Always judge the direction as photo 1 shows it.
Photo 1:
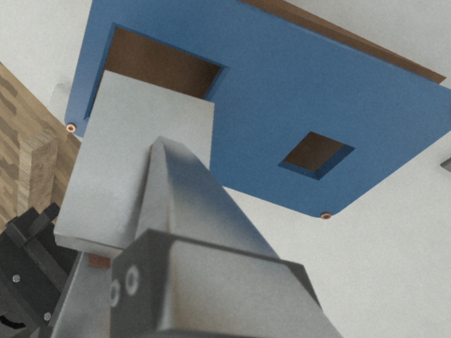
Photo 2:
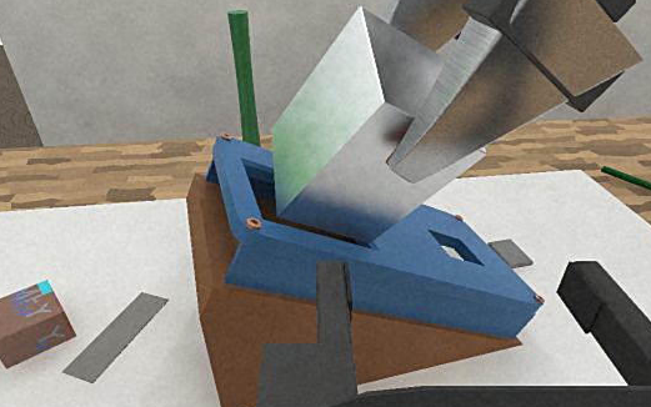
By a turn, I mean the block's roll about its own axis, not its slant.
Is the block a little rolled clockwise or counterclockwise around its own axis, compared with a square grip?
Counterclockwise
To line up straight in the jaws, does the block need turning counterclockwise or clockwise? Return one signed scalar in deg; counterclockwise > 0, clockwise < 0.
-11
